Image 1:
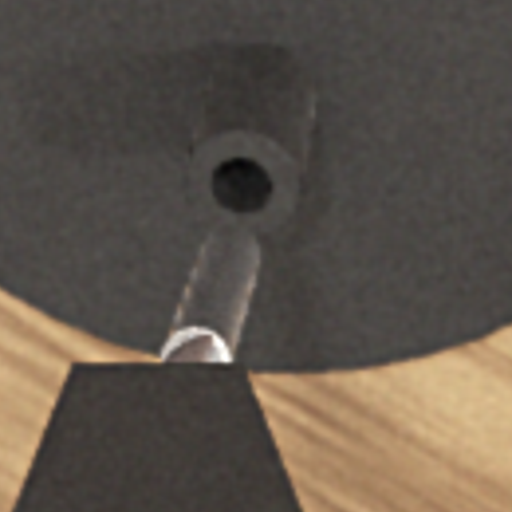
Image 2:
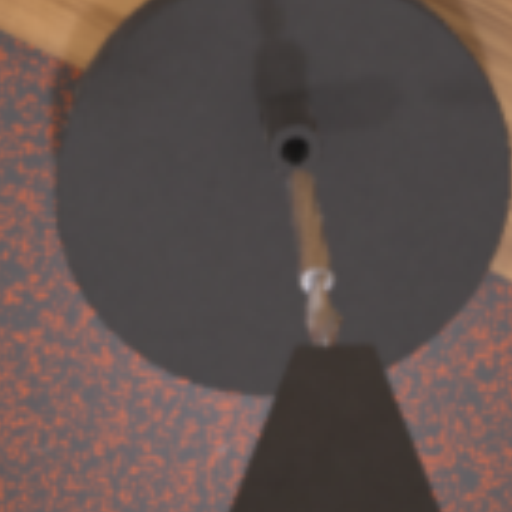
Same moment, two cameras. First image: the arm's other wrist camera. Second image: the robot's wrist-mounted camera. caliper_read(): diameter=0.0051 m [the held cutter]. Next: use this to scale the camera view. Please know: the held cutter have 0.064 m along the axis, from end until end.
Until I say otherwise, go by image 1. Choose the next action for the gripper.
Swing the held cutter's tail end 12° farther from the camera, pivoting on its leading end. Move the held cutter 0.6 mm farther from the camera. Then guide it straight in.
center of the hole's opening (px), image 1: [240, 186]
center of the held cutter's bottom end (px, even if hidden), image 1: [231, 253]
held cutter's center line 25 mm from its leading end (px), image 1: [200, 347]
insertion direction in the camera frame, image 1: [0.13, -0.27, 0.95]
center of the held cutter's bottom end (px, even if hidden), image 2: [300, 180]
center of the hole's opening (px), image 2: [295, 151]
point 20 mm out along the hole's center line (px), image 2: [307, 192]
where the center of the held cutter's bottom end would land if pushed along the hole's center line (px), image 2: [292, 153]
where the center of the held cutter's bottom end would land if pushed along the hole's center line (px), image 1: [247, 182]
